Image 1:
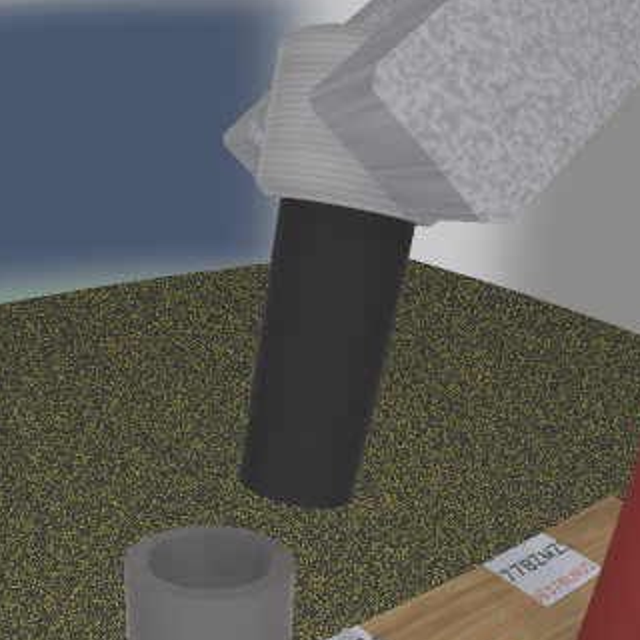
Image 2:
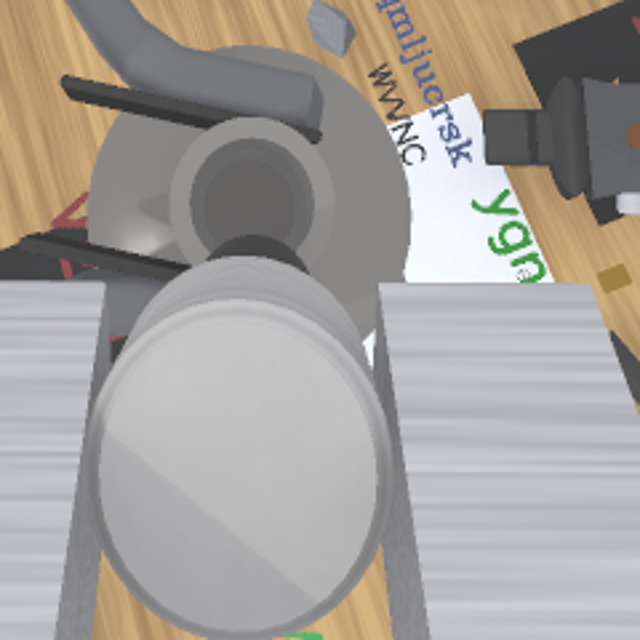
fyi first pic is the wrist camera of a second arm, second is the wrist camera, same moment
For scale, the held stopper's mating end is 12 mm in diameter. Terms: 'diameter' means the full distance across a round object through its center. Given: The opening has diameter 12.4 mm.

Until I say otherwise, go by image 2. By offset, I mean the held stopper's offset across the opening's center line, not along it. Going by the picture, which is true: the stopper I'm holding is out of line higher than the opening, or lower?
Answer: lower

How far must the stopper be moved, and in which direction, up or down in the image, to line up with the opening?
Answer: 8 mm up

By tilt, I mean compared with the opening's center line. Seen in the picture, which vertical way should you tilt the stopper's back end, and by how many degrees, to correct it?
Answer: Up, 8.3°

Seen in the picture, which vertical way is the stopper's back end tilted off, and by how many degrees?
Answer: Down, 8.3°

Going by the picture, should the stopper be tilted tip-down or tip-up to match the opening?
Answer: tip-down

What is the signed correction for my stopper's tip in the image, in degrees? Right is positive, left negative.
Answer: -1.9°
